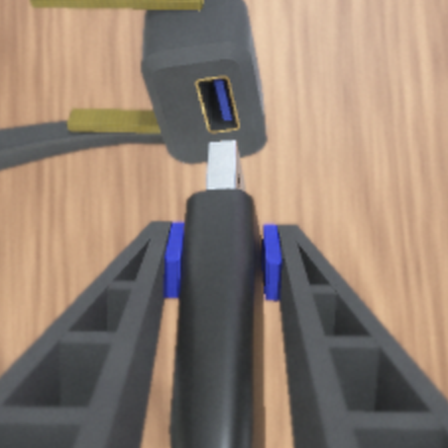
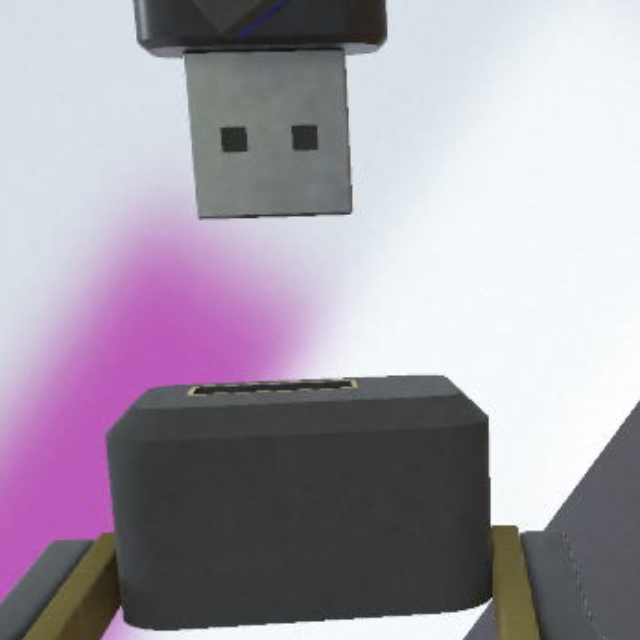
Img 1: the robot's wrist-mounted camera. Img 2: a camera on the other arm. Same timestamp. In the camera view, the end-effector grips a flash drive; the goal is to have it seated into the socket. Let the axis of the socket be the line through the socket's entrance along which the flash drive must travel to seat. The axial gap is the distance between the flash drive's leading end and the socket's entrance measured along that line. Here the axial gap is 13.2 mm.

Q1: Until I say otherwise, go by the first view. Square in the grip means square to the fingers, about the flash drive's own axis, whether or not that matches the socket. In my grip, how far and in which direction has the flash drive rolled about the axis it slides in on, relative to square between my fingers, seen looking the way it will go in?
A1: 10° counterclockwise
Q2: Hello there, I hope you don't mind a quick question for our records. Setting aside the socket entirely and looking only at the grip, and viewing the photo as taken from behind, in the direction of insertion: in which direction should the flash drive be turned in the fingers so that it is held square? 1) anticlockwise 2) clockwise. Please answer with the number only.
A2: 2
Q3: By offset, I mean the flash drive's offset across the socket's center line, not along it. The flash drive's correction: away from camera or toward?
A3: Toward the camera.
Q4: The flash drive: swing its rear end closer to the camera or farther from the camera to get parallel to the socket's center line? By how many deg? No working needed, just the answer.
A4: 0°
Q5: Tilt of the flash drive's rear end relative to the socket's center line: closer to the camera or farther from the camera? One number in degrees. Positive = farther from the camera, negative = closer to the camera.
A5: 0
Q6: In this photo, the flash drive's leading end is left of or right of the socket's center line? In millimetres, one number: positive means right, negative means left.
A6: +1.2
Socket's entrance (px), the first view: [218, 105]
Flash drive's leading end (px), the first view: [227, 165]
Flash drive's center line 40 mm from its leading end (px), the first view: [220, 398]
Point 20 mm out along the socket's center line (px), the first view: [221, 194]
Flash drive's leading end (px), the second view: [276, 216]
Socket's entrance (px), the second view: [273, 387]
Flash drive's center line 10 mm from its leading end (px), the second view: [267, 79]
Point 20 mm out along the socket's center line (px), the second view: [256, 124]
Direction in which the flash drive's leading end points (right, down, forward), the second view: [0.03, 0.96, 0.29]
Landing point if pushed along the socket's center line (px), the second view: [286, 385]
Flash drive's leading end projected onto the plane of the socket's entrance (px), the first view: [225, 108]
